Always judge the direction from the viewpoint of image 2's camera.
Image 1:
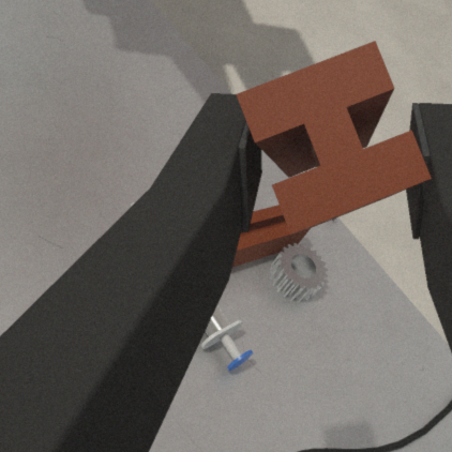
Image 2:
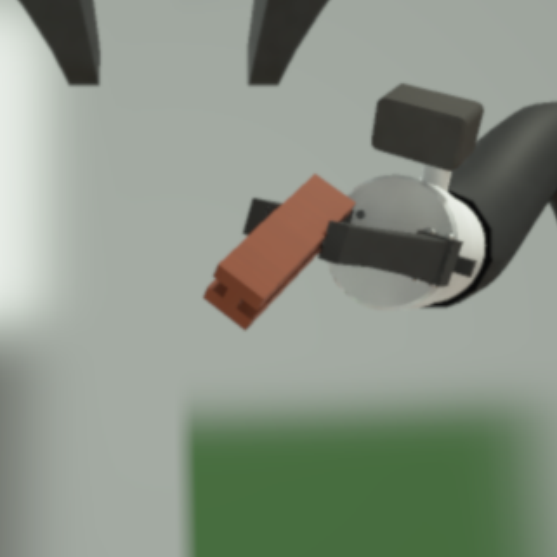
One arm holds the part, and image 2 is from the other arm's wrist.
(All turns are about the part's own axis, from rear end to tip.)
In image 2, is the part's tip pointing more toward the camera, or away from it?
toward

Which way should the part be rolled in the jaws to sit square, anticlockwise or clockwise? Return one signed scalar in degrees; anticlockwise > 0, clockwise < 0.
24

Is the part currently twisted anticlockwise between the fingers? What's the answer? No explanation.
no
